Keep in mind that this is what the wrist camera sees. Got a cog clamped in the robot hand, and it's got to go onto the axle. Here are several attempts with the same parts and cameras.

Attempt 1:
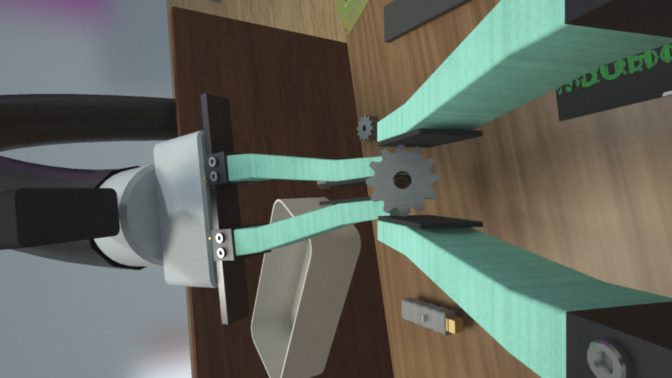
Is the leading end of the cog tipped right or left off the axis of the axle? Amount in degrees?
0.7° right
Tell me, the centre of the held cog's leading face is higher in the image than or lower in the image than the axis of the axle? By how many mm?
1 mm higher
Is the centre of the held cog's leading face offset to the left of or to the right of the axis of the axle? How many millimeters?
1 mm right
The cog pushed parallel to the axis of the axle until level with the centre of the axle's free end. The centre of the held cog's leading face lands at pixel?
(402, 181)

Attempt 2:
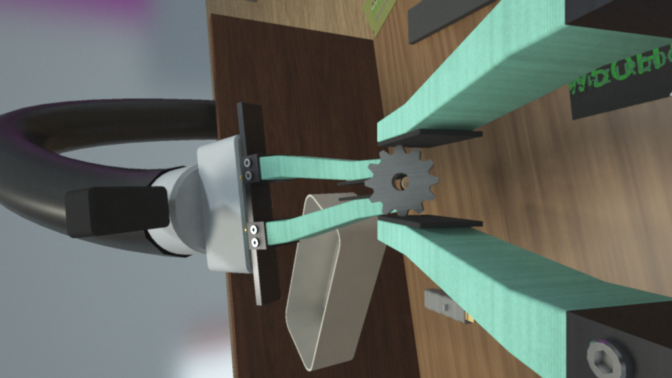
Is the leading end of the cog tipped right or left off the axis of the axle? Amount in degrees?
0.3° right
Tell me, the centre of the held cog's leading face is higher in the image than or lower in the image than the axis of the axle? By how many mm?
0 mm
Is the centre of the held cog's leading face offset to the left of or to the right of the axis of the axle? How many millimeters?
0 mm
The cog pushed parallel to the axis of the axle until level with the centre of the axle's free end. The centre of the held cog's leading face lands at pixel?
(408, 183)

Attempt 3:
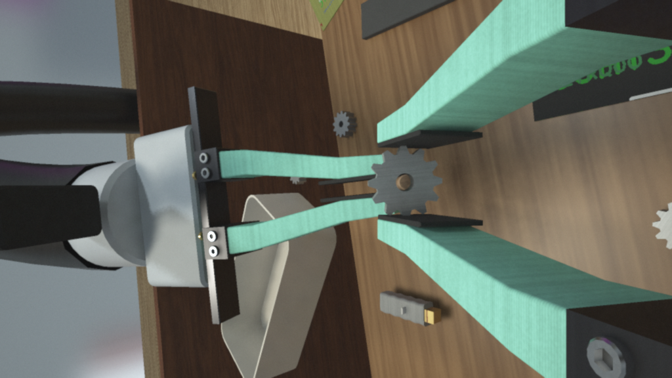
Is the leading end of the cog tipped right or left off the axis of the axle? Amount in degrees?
0.2° left
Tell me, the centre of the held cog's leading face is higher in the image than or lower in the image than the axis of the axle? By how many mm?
0 mm
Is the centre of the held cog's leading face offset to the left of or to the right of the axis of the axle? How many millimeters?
2 mm left
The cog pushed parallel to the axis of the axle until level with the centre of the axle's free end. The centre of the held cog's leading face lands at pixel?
(400, 182)

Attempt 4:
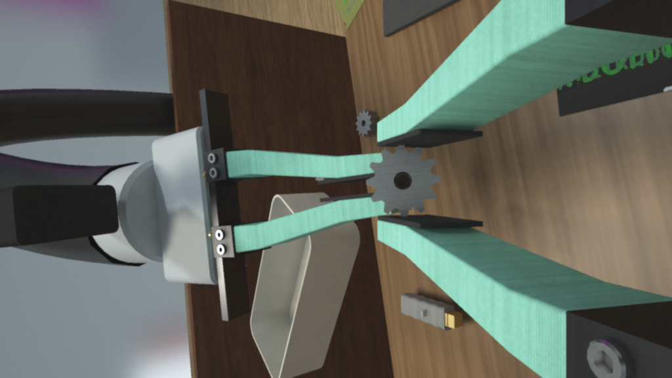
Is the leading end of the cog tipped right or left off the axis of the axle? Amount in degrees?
0.0°
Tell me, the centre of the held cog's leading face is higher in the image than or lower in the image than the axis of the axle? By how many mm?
0 mm
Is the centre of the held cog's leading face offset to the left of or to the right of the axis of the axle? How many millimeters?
0 mm
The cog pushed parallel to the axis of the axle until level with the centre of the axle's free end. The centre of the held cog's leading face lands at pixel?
(402, 181)

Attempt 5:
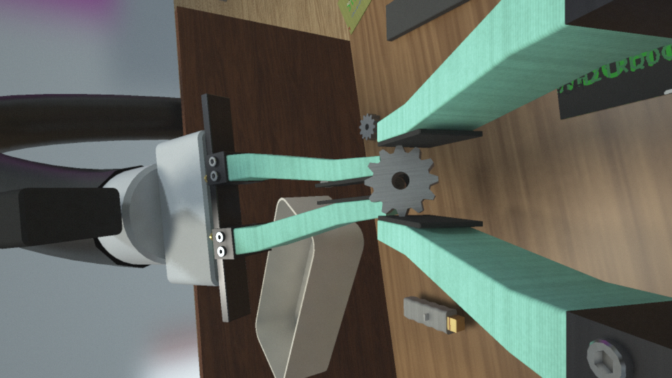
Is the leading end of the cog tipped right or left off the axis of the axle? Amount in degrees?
4.9° right
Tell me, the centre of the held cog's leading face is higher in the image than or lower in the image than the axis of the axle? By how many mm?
1 mm higher
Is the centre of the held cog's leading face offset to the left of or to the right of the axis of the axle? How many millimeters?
3 mm right
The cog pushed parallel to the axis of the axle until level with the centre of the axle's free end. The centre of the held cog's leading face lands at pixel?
(403, 182)
